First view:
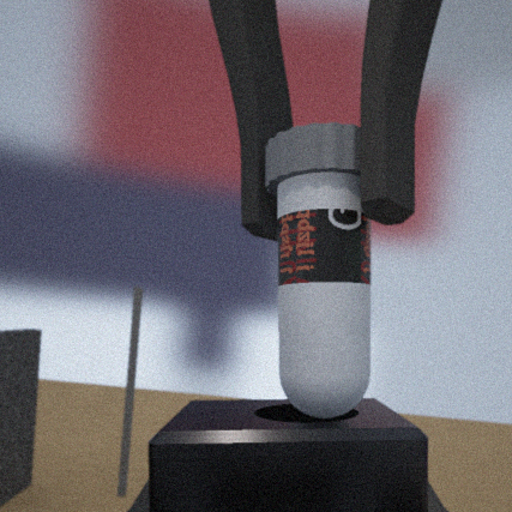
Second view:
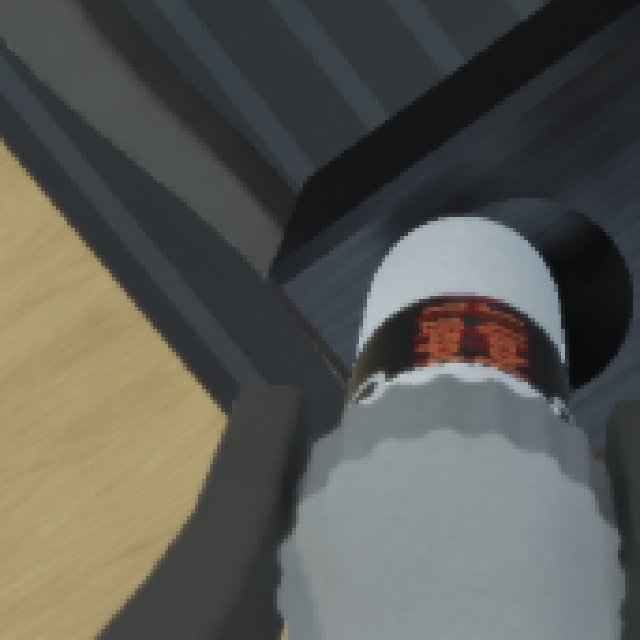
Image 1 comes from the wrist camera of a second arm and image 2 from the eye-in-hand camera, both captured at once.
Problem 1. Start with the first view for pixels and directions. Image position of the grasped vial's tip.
[324, 416]
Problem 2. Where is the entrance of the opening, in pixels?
[306, 411]
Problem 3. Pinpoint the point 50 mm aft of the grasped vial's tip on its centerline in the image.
[323, 162]
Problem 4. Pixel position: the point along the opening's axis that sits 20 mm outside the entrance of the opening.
[305, 317]
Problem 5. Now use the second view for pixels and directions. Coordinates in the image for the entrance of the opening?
[524, 302]
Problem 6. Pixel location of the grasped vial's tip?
[464, 277]
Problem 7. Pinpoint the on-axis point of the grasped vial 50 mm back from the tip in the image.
[452, 567]
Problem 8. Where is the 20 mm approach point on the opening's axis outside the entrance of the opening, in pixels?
[530, 394]
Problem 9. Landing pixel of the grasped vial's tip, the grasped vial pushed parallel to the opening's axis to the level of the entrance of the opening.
[464, 276]
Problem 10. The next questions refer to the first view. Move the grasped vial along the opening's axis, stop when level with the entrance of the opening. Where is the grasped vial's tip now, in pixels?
[324, 417]
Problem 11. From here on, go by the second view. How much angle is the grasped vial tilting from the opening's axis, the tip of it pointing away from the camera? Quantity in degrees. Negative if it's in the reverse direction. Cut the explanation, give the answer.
0
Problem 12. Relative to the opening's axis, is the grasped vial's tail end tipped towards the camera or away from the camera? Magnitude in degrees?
0 degrees
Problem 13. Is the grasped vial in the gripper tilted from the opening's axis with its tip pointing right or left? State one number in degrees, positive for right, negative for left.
0
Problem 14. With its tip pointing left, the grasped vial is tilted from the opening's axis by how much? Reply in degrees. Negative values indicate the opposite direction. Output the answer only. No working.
0
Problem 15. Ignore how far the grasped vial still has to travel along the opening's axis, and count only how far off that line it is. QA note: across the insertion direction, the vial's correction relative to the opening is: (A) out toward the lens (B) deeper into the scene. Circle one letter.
B
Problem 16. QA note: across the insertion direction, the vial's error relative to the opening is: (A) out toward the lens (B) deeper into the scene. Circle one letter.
A
